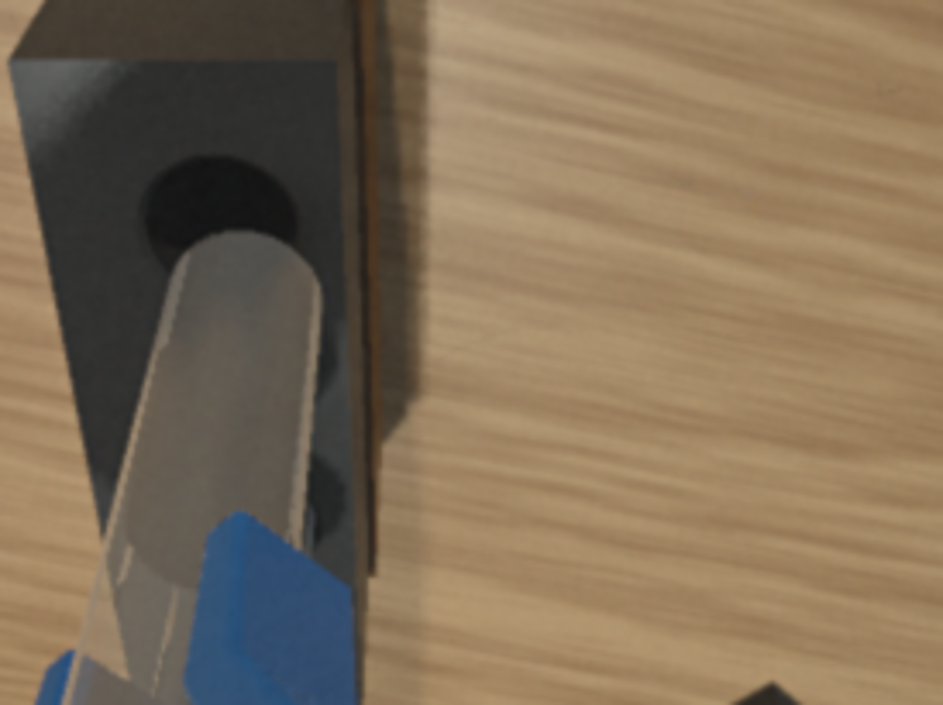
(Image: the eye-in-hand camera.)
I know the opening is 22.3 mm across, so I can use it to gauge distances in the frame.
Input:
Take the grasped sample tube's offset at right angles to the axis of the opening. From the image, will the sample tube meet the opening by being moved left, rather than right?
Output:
Yes
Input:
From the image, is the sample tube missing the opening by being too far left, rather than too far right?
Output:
No
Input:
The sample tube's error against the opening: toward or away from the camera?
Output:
Away
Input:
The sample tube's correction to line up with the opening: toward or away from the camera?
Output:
Toward
